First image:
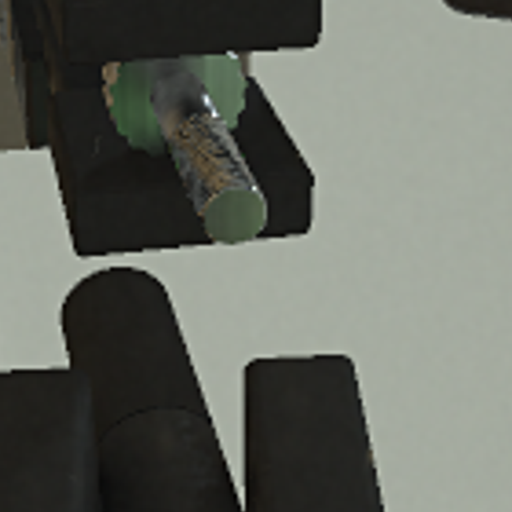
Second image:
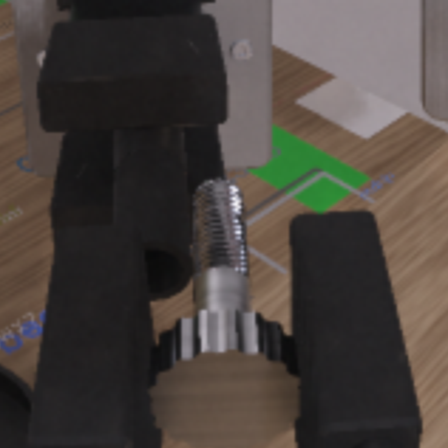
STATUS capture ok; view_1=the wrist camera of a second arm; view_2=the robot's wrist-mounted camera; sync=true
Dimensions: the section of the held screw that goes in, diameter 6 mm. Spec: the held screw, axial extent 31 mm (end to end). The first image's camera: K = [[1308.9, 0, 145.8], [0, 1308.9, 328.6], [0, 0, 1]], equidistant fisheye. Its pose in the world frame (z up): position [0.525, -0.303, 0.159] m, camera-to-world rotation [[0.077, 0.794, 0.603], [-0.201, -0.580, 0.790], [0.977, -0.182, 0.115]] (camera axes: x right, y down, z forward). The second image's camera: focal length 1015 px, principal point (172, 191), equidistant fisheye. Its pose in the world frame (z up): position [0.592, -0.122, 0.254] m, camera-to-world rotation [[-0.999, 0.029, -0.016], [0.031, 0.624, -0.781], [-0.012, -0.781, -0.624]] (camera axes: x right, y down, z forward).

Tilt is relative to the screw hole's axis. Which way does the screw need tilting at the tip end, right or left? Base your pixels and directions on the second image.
Left
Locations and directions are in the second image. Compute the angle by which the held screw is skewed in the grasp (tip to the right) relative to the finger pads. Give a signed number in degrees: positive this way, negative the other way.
0
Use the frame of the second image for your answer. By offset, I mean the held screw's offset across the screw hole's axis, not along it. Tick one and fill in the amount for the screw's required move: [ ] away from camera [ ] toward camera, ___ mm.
Away from camera, 10.8 mm
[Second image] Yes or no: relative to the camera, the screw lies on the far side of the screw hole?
No
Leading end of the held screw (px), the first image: (235, 216)
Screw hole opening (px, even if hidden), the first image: (115, 313)
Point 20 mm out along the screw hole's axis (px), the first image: (82, 199)
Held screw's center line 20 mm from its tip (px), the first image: (189, 119)
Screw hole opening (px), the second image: (152, 272)
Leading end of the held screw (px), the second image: (218, 199)
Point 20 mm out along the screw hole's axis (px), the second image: (155, 396)
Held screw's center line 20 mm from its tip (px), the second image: (223, 321)
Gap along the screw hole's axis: 0.2 mm
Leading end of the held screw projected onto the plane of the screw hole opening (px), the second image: (218, 197)
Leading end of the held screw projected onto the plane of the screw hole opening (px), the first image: (235, 218)
